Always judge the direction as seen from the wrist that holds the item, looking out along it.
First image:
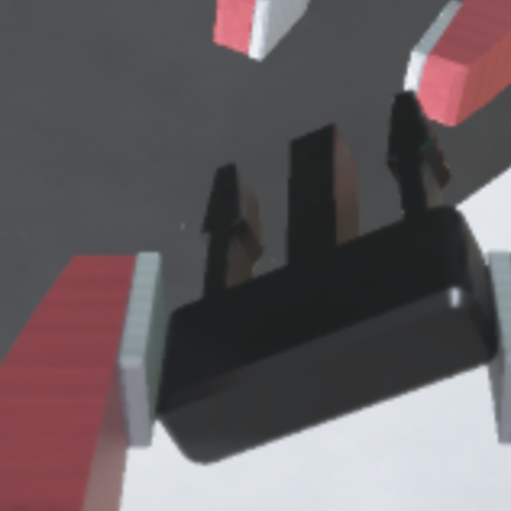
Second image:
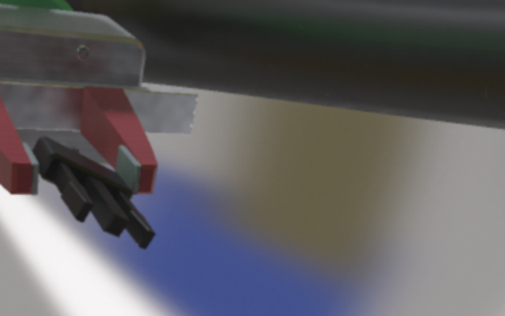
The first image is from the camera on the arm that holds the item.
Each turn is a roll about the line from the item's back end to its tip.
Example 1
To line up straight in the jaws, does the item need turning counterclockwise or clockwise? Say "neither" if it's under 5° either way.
clockwise

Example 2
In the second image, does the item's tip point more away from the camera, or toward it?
toward
